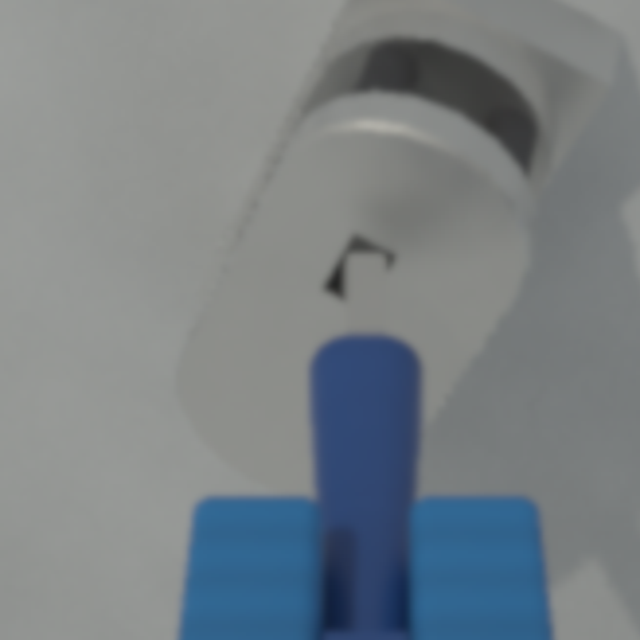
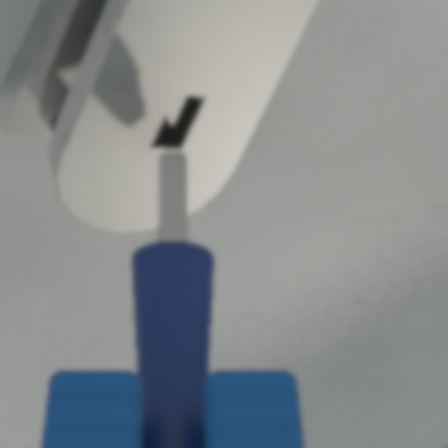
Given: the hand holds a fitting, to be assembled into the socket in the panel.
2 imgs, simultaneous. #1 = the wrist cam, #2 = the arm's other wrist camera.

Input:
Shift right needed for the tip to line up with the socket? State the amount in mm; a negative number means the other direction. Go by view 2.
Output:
+2.4
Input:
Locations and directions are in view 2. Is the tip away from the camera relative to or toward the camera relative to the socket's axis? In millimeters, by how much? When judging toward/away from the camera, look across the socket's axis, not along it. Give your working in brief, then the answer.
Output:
View 2: tip at (172, 168), socket at (178, 122)
View 1: tip at (365, 284), socket at (358, 272)
Let g be the gap along the axis, d the offset away from view 2's camera, and s the offset to the right in view 2
s ≈ -2.4 mm
In view 2 it looks 4.3 mm out along the axis: 0.74 g + 0.68 d + 0.01 s = 4.3
In view 1 it looks 0.6 mm out along the axis: 0.76 g - 0.57 d + 0.32 s = 0.6
Solving: g = 3.6 mm, d = 2.4 mm
Answer: 2.4 mm away
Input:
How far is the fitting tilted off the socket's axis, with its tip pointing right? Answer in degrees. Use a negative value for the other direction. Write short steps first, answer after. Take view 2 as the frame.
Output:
Tip at (172, 168)
20 mm back along its center line: (172, 357)
If it were straight, that would be at (230, 332)
The difference has a component of 63.7 px left
At about 10.72 px/mm, that's 63.7 / 10.72 = 5.9 mm
Its tail end leans asin(5.9 / 20) = 17° that way, so its tip points right
Answer: +17
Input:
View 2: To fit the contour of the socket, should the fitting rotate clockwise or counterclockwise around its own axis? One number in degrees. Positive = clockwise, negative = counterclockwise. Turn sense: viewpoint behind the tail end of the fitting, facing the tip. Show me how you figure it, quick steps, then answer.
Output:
Across its tip, its midline runs from (161, 168) to (184, 168)
Matched to the socket, that would run from (162, 165) to (183, 171)
So it's rolled about 23° counterclockwise
Answer: +23
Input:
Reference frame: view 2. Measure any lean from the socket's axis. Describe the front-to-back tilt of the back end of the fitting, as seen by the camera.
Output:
Leaning away from the camera
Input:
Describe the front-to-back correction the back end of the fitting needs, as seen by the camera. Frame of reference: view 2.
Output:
Leaning toward the camera
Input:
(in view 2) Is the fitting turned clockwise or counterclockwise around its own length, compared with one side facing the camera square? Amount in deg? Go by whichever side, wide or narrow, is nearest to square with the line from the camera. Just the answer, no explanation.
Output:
0°
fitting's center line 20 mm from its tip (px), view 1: (365, 489)
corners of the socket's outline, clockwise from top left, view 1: (354, 232), (397, 256), (363, 312), (321, 288)
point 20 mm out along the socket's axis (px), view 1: (283, 486)
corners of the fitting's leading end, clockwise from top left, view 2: (161, 152), (184, 152), (184, 183), (161, 183)
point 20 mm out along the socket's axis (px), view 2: (235, 273)
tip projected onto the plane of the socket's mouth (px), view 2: (164, 144)
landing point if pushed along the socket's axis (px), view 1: (377, 250)
